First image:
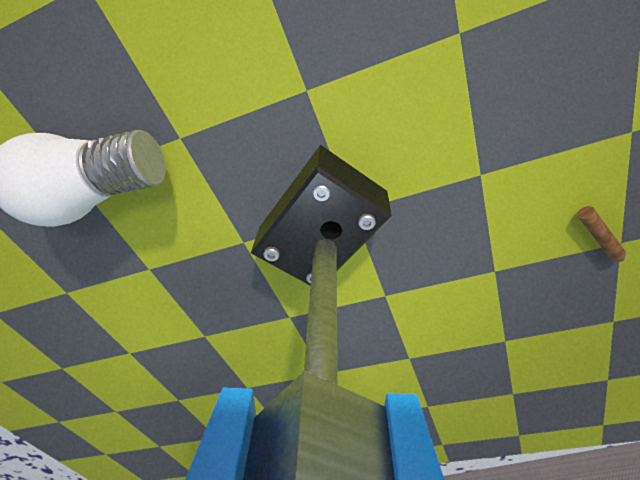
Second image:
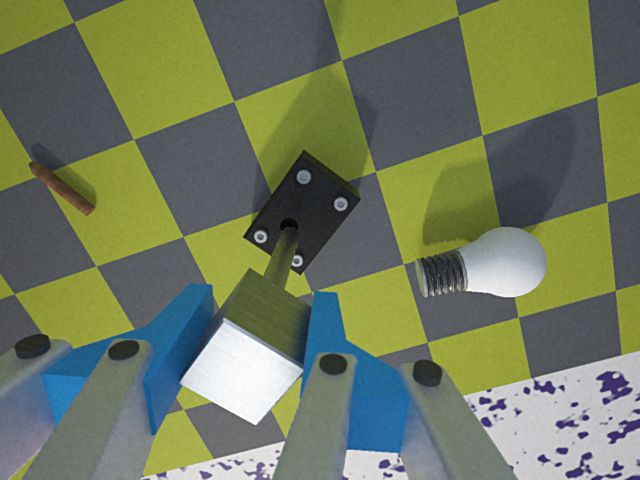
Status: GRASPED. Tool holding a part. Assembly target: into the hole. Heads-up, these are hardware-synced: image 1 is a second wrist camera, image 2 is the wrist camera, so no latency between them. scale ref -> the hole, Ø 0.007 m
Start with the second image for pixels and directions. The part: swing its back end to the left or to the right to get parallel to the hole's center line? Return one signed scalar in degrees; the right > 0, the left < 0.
1
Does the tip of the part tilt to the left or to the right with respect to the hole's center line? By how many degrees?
1° right
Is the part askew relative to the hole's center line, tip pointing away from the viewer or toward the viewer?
toward
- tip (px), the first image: [325, 248]
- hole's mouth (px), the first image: [331, 230]
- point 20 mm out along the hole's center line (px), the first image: [328, 272]
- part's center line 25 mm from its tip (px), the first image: [322, 310]
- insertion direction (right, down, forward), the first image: [0.05, -0.58, 0.81]
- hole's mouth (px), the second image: [289, 226]
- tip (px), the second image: [290, 235]
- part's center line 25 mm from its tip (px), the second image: [279, 266]
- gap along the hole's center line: 1.0 cm
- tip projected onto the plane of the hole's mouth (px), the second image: [292, 226]
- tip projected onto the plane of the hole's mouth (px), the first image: [326, 230]
